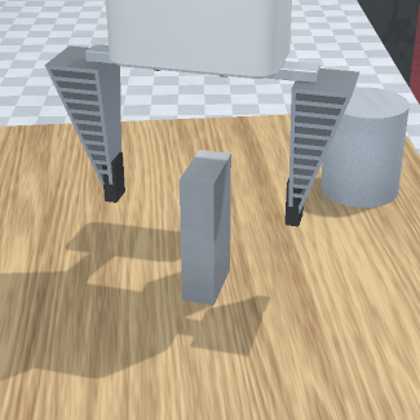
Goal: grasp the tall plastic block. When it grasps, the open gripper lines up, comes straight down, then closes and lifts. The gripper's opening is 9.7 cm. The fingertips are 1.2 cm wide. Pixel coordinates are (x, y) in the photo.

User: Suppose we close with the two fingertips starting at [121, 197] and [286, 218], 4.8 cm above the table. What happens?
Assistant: It's held firmly, and lifts cleanly.
